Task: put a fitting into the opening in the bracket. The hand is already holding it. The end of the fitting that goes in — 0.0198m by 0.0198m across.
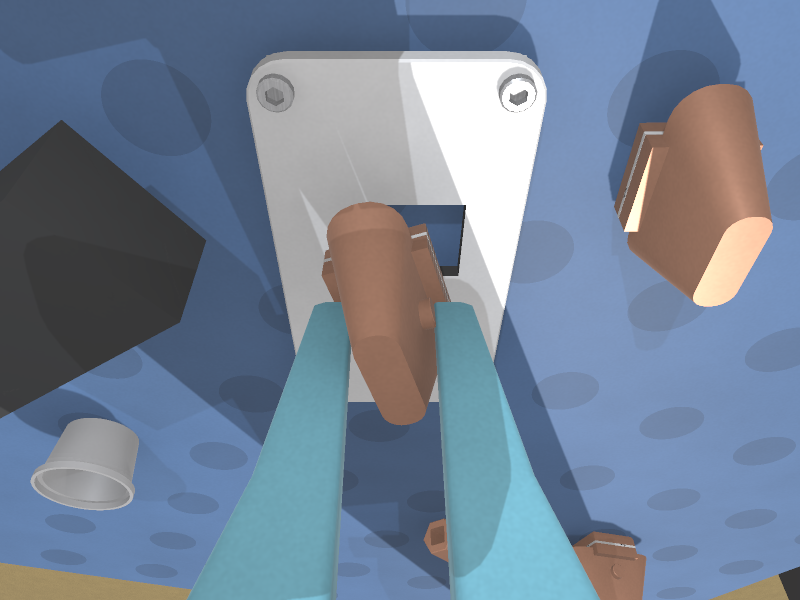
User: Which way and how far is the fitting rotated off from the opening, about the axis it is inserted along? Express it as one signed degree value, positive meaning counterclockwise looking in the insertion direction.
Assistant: +17°

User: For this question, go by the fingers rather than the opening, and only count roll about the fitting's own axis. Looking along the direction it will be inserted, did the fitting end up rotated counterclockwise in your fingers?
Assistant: Yes

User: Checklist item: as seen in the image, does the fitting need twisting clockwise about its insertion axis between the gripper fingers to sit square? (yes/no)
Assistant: Yes

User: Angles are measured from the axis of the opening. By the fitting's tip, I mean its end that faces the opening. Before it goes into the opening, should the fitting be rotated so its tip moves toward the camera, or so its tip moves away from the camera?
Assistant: It should be rotated so its tip moves toward the camera.

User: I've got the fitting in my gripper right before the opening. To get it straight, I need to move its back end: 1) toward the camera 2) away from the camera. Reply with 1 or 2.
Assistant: 2

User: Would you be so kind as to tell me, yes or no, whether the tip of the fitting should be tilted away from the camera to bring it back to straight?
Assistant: No

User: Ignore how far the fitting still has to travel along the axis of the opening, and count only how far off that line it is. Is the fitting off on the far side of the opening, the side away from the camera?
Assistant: No

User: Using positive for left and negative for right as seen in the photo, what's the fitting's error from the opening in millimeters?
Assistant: +5.1 mm

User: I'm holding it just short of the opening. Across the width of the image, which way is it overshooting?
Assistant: To the left.
